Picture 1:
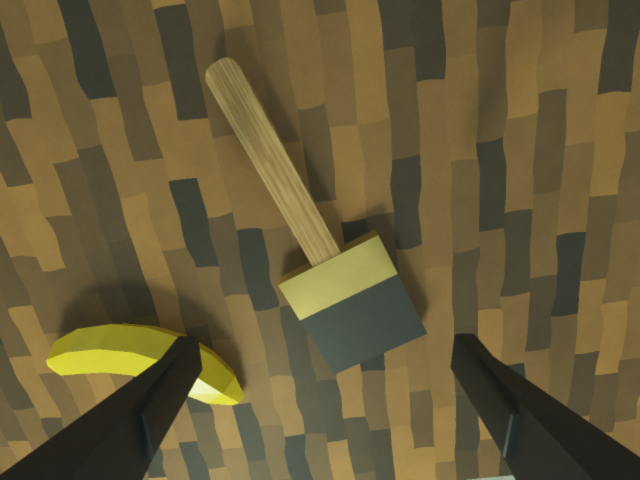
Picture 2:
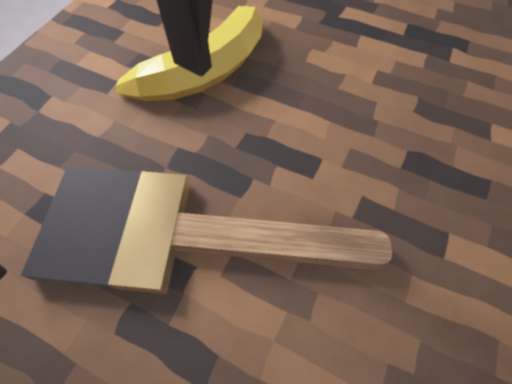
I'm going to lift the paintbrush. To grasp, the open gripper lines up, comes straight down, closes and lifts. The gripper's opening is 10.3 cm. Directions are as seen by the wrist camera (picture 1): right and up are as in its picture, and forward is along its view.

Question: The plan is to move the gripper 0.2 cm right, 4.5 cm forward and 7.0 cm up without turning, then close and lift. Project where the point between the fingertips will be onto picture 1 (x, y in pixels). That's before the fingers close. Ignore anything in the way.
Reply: (328, 197)

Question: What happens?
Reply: It's held firmly, and lifts cleanly.

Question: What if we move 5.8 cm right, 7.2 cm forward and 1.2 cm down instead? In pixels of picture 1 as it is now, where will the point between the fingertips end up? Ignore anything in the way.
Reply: (413, 329)

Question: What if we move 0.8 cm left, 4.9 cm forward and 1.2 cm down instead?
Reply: (310, 341)

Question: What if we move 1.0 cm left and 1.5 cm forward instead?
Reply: (303, 340)

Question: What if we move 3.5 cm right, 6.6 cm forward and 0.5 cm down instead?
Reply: (379, 320)
